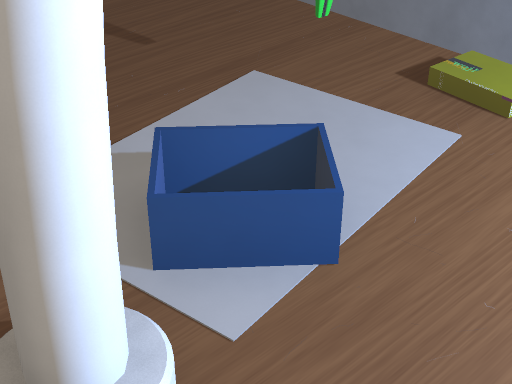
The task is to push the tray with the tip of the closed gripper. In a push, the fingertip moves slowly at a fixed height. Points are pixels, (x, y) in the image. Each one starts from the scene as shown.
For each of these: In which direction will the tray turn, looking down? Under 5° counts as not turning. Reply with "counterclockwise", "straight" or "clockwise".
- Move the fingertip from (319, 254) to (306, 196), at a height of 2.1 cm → counterclockwise
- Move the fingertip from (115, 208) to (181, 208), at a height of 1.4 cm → straight
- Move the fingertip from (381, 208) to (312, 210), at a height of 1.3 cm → straight
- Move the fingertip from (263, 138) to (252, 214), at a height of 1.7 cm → clockwise
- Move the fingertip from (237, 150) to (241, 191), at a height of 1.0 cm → straight
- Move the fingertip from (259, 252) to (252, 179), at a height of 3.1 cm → counterclockwise
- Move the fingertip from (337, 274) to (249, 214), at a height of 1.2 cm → counterclockwise
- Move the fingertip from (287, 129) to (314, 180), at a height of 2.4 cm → clockwise
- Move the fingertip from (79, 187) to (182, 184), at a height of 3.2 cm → straight
